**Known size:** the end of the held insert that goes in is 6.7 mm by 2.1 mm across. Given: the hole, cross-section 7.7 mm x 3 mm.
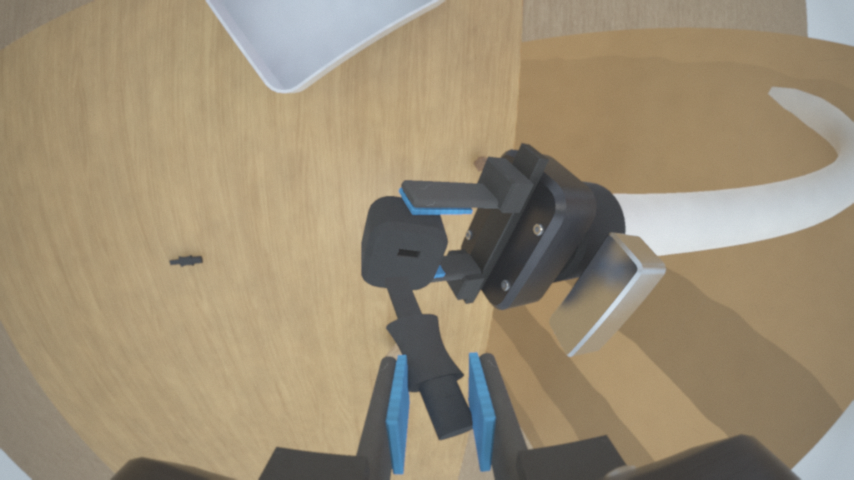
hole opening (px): [408, 254]
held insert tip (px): [395, 278]
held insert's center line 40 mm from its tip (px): [443, 399]
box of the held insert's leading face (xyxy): [384, 275, 406, 282]
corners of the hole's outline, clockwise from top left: [399, 249], [420, 252], [417, 258], [397, 255]
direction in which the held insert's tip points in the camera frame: [-0.34, -0.66, 0.67]
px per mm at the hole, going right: 2.8
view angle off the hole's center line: 43 degrees
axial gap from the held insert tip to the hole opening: 17.6 mm
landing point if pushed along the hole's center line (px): [391, 241]
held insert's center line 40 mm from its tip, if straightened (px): [411, 401]
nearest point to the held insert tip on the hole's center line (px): [414, 290]
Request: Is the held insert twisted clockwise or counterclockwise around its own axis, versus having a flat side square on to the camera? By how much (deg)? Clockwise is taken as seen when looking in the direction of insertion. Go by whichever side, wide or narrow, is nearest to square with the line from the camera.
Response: clockwise, 24 degrees
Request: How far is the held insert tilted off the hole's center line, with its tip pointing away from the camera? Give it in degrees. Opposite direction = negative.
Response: -6
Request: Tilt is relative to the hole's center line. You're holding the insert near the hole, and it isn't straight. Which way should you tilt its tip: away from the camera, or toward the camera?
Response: away
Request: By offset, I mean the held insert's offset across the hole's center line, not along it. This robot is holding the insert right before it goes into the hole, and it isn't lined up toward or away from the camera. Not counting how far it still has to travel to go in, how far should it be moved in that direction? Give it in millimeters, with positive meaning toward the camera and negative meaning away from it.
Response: -6.7 mm
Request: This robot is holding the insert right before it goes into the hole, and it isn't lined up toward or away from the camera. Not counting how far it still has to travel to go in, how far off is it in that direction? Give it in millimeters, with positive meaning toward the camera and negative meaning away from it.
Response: +6.7 mm
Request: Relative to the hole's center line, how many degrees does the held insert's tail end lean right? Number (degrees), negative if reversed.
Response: 11
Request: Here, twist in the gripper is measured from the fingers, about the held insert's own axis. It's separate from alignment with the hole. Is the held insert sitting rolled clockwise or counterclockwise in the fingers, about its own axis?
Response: clockwise
